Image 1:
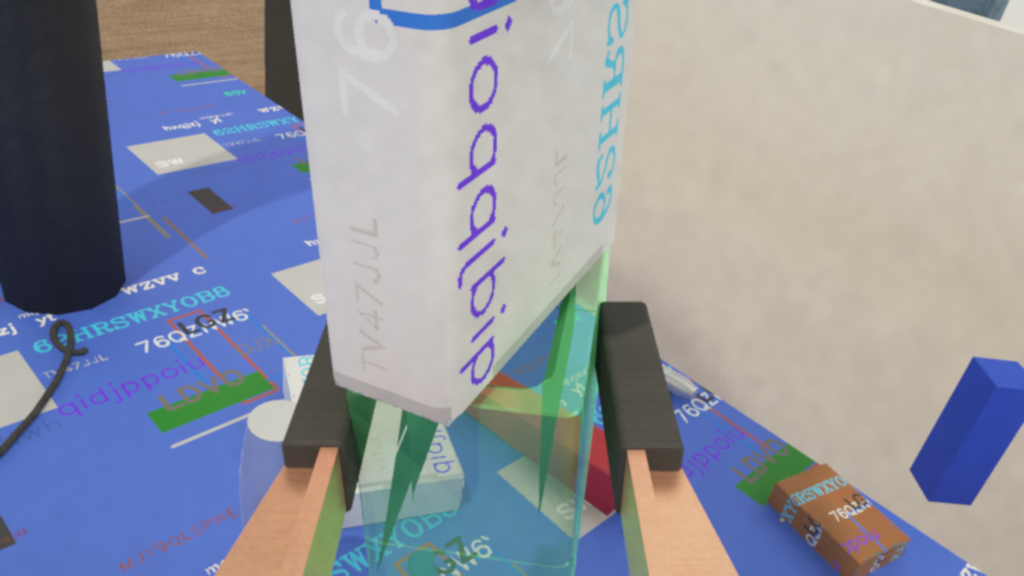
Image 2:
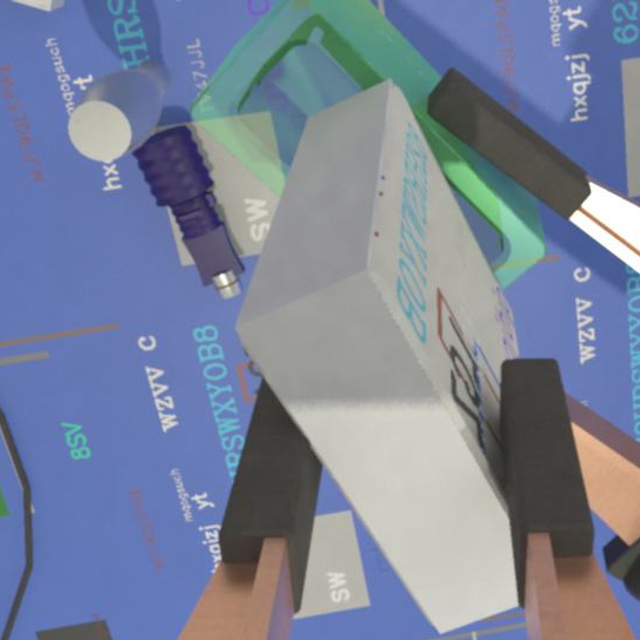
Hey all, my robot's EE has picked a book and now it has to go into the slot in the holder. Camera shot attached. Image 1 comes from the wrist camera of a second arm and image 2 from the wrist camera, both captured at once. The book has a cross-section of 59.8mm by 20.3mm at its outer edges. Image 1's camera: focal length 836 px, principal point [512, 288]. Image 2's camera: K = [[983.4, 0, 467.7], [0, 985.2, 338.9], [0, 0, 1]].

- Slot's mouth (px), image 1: [504, 271]
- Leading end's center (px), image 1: [492, 303]
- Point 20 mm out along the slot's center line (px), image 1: [504, 164]
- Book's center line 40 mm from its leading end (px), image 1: [494, 57]
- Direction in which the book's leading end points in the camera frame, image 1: [-0.02, 0.85, 0.53]
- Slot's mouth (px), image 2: [375, 184]
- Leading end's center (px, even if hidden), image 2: [416, 225]
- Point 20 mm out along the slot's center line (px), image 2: [369, 224]
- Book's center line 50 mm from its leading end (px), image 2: [412, 344]
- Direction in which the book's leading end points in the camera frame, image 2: [-0.03, -0.50, 0.87]
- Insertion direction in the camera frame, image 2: [-0.02, -0.51, 0.86]
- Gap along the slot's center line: 1 mm
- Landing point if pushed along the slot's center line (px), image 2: [416, 223]
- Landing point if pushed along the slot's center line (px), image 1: [492, 308]

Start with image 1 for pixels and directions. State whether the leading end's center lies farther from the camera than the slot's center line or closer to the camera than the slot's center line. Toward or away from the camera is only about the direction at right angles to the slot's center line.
Closer

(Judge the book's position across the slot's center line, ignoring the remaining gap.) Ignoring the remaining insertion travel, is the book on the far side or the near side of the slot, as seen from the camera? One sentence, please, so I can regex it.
It is on the near side.

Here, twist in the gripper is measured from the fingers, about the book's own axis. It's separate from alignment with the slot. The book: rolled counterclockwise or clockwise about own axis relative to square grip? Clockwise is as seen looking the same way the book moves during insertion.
Counterclockwise

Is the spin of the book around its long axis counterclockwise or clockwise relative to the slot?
Clockwise

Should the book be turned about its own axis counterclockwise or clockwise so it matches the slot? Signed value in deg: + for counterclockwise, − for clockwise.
18

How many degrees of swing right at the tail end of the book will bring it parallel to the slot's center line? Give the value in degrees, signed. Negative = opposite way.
-1
